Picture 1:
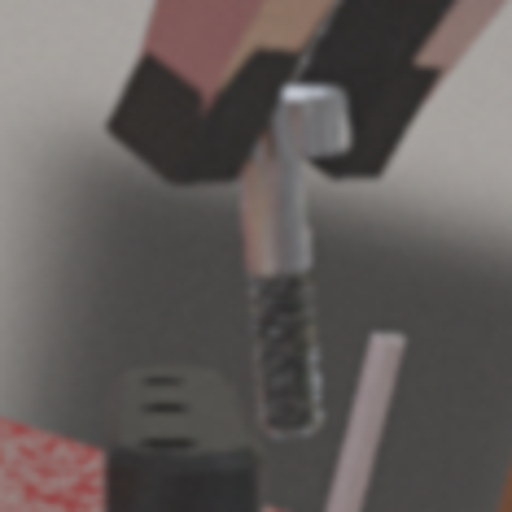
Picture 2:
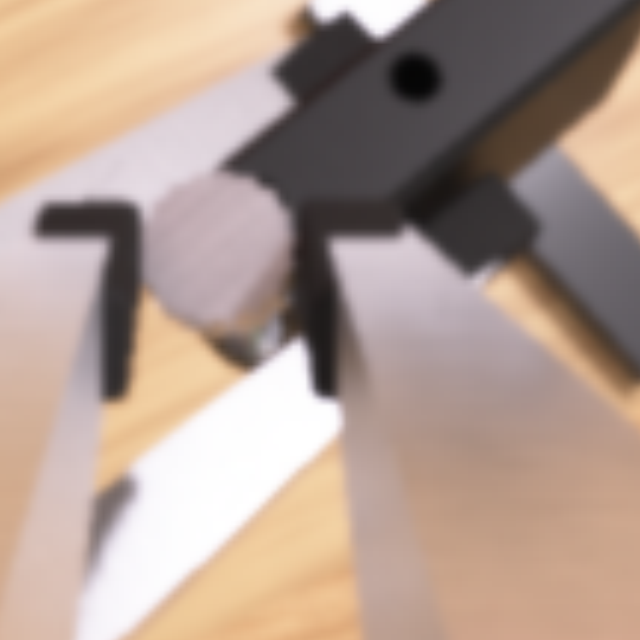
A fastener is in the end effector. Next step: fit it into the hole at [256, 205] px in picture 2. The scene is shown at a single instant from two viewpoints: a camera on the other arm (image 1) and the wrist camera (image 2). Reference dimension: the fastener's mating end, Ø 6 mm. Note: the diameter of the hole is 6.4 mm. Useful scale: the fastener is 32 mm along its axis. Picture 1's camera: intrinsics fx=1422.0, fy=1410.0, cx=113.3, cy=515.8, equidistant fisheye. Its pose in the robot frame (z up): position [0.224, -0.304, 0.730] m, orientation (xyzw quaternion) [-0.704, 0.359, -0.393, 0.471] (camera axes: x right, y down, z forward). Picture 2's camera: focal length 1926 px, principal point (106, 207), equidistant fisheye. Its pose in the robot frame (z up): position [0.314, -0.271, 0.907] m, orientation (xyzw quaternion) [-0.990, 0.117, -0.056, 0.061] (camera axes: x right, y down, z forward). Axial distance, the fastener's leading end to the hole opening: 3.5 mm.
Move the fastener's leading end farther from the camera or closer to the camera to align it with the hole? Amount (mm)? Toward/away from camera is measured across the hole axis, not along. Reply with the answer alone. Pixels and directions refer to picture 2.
15 mm farther
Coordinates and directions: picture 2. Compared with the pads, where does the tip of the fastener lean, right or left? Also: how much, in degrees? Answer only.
7 deg right
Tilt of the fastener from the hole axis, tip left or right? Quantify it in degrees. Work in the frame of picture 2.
9 deg right
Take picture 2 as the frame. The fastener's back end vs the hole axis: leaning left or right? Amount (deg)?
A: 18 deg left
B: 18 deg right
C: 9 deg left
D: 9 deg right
C
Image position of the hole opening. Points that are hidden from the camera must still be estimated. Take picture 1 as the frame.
(168, 443)
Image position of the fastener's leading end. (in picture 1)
(290, 427)
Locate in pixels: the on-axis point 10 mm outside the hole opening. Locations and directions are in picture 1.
(168, 346)
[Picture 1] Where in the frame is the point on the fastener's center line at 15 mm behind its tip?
(279, 272)
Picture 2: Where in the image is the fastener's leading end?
(253, 334)
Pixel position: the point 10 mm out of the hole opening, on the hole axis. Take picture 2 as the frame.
(260, 175)
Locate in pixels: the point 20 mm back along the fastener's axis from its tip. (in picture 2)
(230, 281)
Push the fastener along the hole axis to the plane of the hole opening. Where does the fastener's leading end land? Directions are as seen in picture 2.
(251, 342)
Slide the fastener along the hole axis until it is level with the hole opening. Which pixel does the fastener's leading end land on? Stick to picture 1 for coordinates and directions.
(290, 462)
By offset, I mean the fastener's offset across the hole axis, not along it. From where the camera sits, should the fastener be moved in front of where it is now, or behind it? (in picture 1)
behind
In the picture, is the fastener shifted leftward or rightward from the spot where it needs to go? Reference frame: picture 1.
It's shifted rightward.
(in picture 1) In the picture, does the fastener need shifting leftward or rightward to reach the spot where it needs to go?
It needs shifting leftward.
